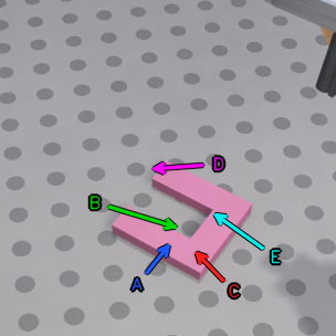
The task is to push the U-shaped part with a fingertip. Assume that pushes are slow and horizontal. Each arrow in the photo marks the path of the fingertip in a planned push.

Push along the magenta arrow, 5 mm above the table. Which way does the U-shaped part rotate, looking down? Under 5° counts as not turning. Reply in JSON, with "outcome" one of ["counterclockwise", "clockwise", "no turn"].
{"outcome": "counterclockwise"}
